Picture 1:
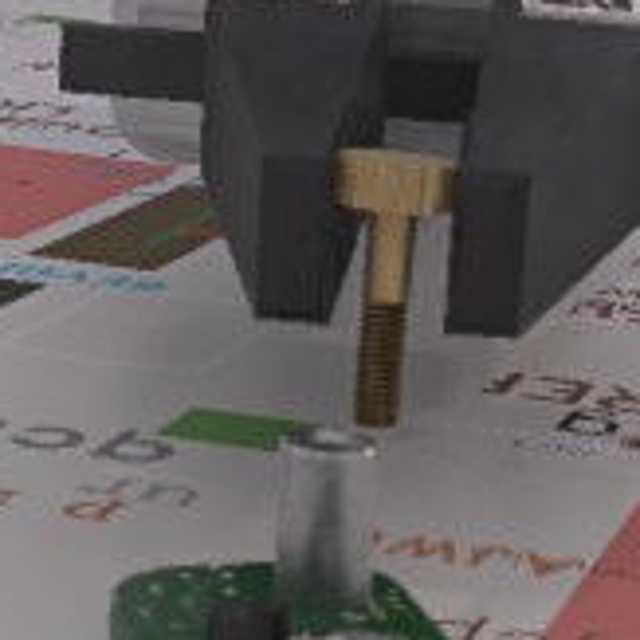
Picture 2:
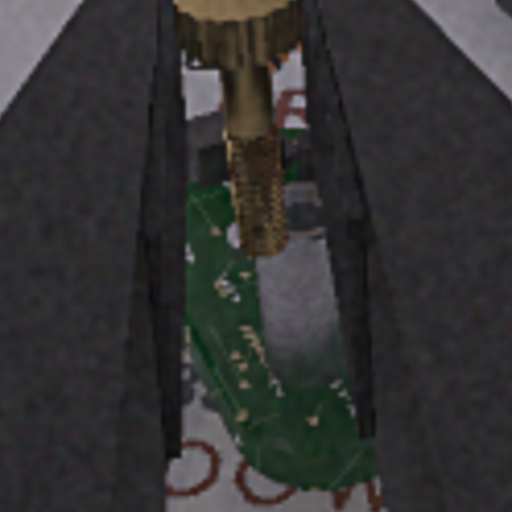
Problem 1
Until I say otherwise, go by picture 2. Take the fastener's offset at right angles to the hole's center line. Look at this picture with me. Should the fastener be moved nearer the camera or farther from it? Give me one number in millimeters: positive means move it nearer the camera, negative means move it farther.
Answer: -5 mm

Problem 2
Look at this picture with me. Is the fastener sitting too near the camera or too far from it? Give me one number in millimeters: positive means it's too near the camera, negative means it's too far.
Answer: +5 mm

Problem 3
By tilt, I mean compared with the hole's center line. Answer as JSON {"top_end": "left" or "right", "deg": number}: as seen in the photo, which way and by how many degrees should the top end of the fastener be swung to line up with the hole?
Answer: {"top_end": "right", "deg": 2}

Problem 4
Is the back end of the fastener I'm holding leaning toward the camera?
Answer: Yes.

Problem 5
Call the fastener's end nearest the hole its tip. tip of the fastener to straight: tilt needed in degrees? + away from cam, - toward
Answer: -4°

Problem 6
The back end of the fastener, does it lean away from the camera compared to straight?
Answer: No

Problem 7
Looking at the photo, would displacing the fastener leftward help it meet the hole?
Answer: No
